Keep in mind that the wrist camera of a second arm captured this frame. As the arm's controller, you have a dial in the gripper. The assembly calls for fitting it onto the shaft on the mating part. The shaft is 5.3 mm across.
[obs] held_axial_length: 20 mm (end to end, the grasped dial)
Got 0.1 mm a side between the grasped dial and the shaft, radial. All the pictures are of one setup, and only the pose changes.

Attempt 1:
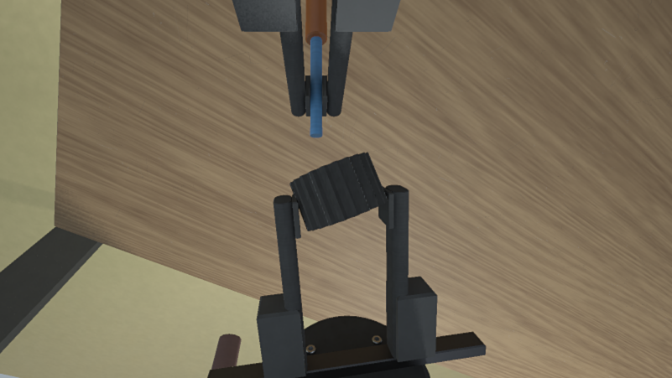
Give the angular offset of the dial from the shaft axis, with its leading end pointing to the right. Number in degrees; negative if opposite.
-21
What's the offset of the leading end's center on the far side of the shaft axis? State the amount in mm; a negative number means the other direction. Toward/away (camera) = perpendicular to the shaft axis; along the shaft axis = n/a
-4.8
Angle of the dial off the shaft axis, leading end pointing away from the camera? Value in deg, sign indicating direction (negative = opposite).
-6
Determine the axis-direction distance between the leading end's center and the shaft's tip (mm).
15.9

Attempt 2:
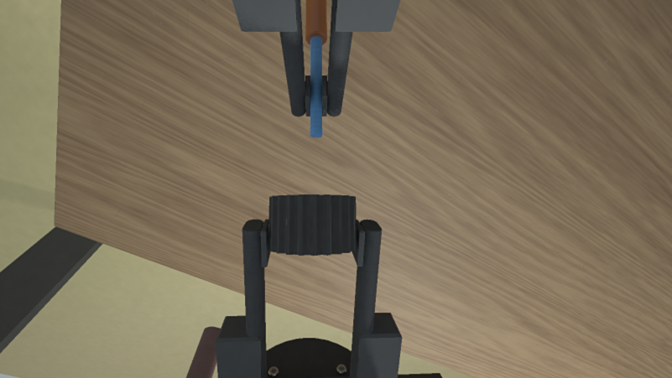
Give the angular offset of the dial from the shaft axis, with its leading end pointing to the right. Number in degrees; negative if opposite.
0
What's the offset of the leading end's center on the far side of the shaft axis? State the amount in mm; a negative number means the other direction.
-4.7
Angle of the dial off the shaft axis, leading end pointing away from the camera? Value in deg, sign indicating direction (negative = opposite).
-4
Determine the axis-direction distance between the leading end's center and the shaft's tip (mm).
27.2

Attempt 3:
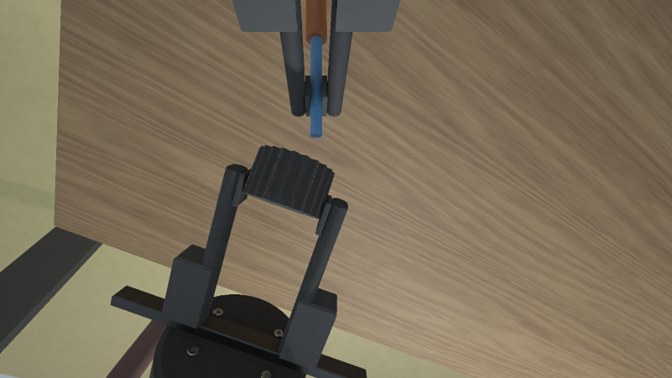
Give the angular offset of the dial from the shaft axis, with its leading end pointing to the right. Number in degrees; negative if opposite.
+19
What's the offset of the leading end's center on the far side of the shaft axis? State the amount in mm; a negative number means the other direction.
+1.3
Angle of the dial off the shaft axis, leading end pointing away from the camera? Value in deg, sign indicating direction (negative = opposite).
-1
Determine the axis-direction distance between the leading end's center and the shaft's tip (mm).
11.5

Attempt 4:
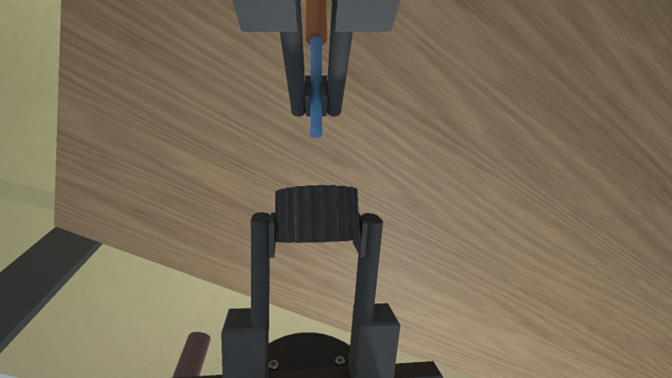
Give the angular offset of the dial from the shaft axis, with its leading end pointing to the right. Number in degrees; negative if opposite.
-2
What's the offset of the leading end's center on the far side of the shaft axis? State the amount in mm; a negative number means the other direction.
0.0
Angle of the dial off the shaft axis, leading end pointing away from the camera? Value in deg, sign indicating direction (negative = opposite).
0
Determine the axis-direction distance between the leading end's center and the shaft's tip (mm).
24.3

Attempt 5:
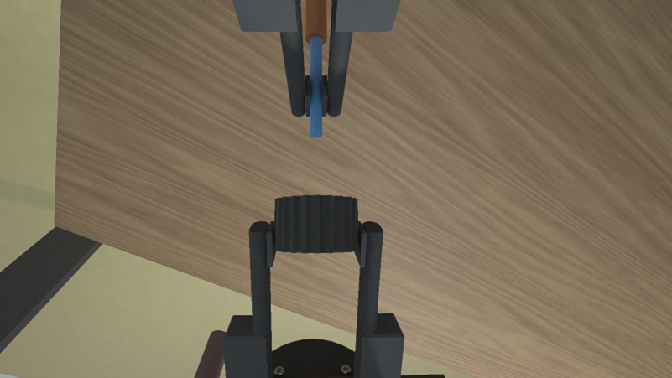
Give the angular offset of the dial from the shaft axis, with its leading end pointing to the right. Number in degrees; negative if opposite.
0
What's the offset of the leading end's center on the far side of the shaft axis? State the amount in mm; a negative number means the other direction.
0.0
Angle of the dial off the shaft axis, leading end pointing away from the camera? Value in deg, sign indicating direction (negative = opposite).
0
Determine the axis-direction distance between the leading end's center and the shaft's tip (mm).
27.9
